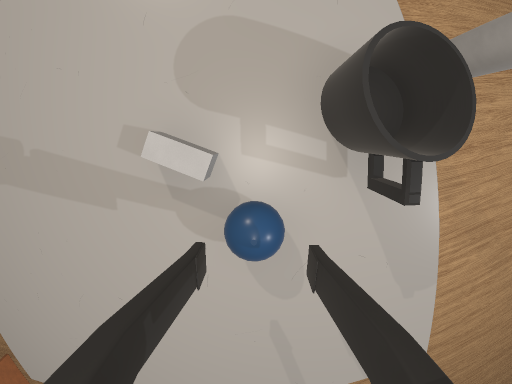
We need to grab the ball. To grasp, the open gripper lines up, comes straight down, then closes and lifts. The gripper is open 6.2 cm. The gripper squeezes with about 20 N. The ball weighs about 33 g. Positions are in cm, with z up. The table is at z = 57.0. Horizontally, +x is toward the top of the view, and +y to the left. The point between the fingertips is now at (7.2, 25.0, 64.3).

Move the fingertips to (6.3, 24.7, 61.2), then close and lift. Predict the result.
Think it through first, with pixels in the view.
Open fingertips: (218, 250) and (303, 252)
Their height above the table: 4.2 cm
Way in: clear.
The fingers overlap it by 0.5 cm from their tips.
They meet a corner or a slope.
That's too steep for friction to hold.
Answer: It slips out of the fingers as they lift.
